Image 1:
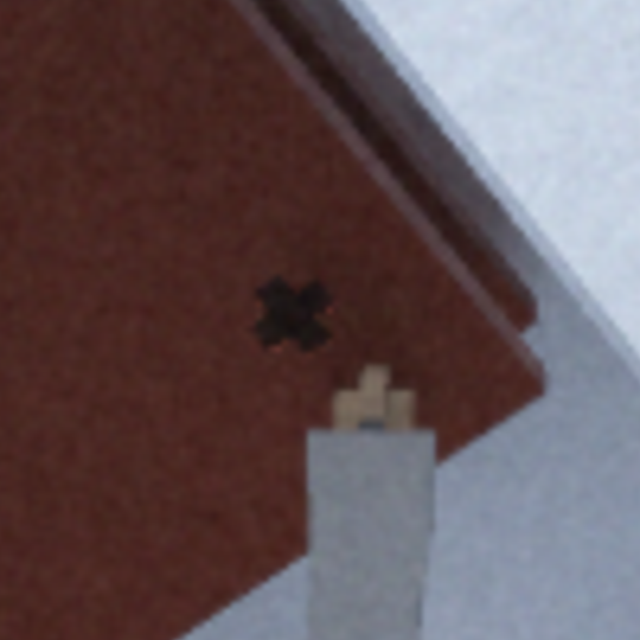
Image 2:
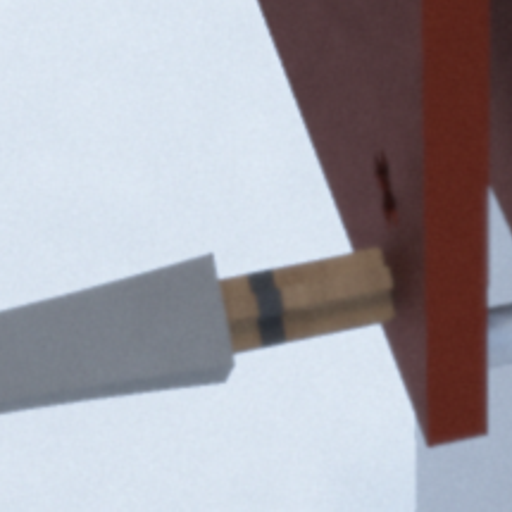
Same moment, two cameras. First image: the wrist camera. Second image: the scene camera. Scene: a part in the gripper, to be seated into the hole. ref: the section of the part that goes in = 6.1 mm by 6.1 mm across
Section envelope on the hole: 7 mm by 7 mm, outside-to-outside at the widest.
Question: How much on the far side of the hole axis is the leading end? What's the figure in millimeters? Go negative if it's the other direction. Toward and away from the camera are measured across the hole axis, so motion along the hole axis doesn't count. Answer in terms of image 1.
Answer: 7

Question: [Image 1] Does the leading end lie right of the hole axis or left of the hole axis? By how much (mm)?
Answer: Right, 7 mm
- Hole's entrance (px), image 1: (293, 316)
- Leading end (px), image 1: (375, 400)
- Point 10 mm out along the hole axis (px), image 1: (285, 368)
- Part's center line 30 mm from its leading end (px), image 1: (365, 590)
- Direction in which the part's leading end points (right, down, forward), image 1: [-0.02, -0.45, 0.89]
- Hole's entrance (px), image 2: (385, 188)
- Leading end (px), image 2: (385, 284)
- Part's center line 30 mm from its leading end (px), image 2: (36, 355)
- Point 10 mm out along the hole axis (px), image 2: (269, 211)
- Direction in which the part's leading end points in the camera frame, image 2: [0.96, -0.14, 0.26]
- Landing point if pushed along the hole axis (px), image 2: (390, 283)
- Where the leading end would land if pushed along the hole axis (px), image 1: (375, 398)

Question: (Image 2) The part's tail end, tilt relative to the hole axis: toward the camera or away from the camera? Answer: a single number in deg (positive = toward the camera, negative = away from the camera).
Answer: 0.0

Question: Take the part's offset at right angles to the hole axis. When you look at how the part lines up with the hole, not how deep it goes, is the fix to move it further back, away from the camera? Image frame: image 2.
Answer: No

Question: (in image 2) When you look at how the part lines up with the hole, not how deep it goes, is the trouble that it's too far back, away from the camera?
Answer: Yes
